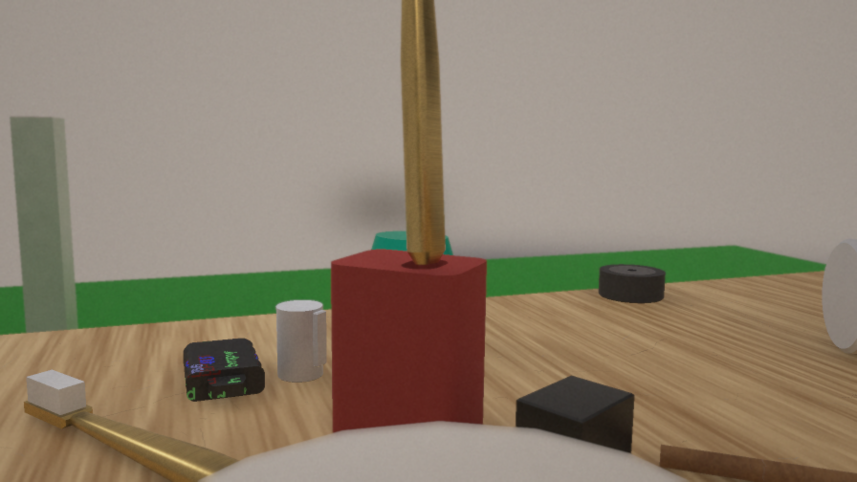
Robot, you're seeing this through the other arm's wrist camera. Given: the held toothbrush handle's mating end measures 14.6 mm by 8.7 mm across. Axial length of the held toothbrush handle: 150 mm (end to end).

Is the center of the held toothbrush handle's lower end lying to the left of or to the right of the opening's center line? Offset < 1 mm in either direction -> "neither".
neither
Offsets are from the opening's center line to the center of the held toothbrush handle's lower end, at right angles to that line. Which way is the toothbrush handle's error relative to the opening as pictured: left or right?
Right
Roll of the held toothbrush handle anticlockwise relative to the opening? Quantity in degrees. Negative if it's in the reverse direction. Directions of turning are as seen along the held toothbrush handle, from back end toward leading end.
-9
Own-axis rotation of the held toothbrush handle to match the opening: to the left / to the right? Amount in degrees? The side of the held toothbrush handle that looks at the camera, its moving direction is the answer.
right, 9 degrees
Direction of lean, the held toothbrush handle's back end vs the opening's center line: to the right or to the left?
left
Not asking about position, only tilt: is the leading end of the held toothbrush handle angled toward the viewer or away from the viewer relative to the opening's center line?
toward
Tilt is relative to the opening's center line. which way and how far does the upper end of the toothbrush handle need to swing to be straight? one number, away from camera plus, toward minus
-6°
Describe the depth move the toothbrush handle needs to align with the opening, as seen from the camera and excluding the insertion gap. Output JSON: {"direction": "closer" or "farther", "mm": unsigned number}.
{"direction": "farther", "mm": 11.7}
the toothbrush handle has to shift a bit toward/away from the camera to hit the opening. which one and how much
away, 11.7 mm
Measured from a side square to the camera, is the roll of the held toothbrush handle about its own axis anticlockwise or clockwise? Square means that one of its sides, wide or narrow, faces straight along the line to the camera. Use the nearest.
clockwise
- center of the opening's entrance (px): (424, 263)
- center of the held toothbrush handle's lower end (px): (426, 263)
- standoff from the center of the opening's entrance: 2.5 mm
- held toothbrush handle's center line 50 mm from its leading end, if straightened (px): (428, 99)
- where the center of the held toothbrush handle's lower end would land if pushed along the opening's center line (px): (426, 271)
